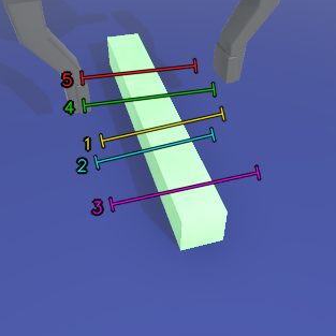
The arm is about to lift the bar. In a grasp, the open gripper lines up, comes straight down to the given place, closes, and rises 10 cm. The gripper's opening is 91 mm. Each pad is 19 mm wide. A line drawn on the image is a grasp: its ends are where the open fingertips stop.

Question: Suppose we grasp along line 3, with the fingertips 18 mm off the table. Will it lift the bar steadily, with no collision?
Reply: Yes.
